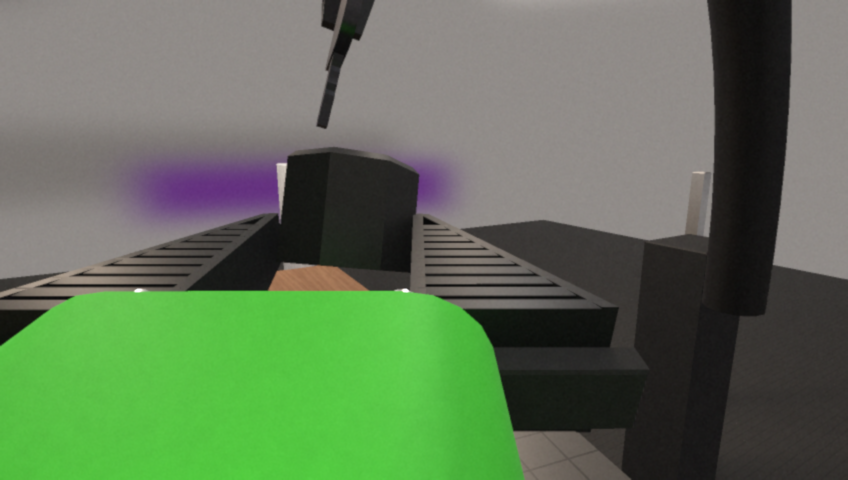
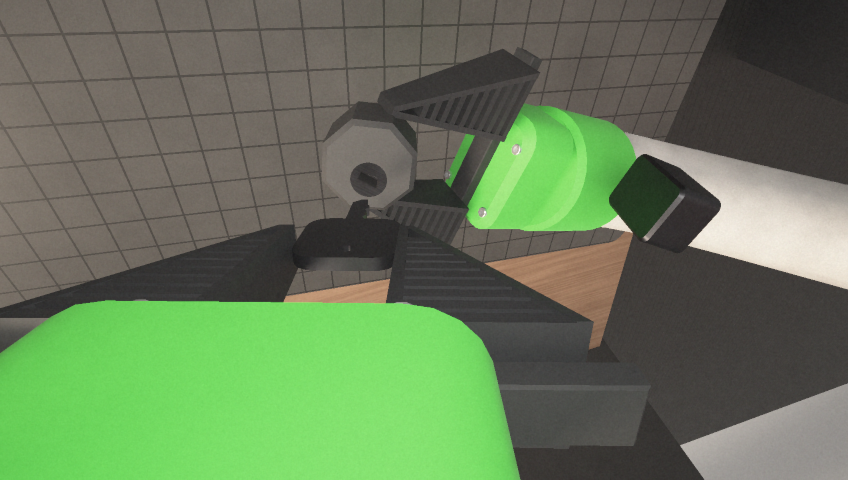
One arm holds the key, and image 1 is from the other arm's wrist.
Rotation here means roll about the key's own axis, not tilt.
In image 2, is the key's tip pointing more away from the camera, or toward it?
Away
